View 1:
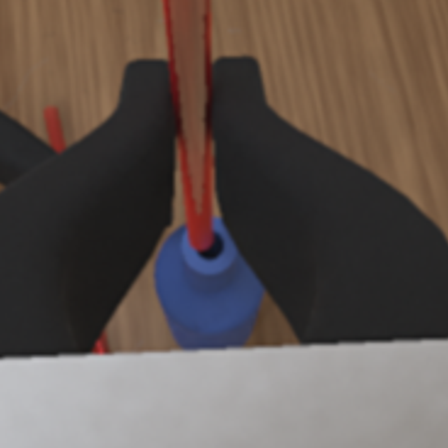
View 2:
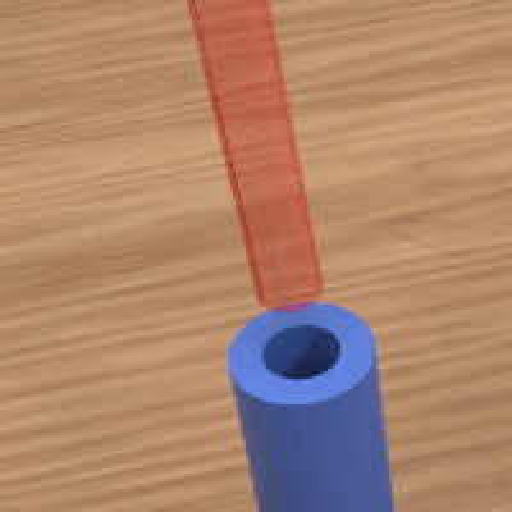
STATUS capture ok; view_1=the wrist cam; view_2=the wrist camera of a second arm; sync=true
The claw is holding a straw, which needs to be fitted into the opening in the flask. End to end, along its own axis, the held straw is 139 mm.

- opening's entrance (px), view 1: (209, 245)
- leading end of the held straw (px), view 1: (200, 237)
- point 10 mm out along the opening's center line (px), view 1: (209, 236)
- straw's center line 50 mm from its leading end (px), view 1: (196, 171)
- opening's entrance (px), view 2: (301, 351)
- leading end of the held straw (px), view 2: (290, 289)
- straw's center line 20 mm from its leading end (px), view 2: (247, 91)
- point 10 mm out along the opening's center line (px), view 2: (287, 266)
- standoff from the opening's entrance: 9 mm
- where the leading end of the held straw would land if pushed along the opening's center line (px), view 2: (302, 367)
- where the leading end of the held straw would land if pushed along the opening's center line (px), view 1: (201, 245)
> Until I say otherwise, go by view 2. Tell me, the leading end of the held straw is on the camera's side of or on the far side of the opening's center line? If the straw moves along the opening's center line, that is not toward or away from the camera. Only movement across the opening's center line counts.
camera's side
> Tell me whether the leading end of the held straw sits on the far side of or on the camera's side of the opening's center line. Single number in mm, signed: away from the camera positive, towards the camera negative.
-2
